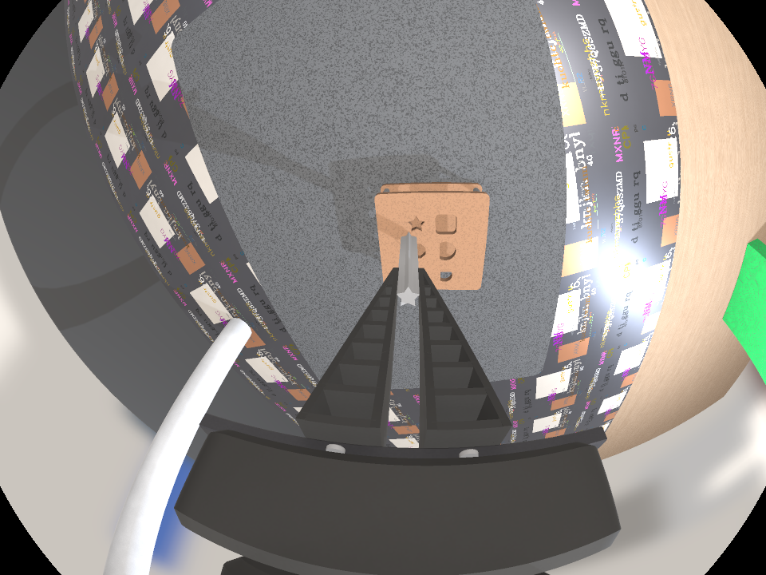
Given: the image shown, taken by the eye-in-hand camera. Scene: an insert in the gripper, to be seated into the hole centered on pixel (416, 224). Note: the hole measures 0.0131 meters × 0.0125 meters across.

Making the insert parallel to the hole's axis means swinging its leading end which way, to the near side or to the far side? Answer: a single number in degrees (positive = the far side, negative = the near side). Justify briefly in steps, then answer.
Leading end at (408, 239)
50 mm back along its center line: (408, 266)
If it were straight, that would be at (403, 272)
The difference has a component of 5.5 px to the near side
At about 1.34 px/mm, that's 5.5 / 1.34 = 4.1 mm
Its tail end leans asin(4.1 / 50) = 5° that way, so its leading end points to the far side
So: -5
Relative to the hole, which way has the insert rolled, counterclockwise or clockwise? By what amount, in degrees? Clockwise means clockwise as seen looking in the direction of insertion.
3 deg clockwise
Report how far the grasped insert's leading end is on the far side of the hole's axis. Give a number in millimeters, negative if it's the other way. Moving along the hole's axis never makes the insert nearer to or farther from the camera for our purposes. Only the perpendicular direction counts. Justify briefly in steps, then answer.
Leading end at (408, 239), hole at (416, 224)
Gap along the axis ≈ 3.7 mm
Pushed straight in, it lands at (409, 237)
Its miss has a component of 13.6 px to the far side
Scale that way ≈ 1.14 px/mm
Offset = 13.6 / 1.14 = 11.9 mm
So: 11.9
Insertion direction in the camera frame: [0.14, -0.57, 0.81]
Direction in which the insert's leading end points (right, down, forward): [0.09, -0.51, 0.85]
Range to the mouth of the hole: 21.5 cm
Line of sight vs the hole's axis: 22 deg
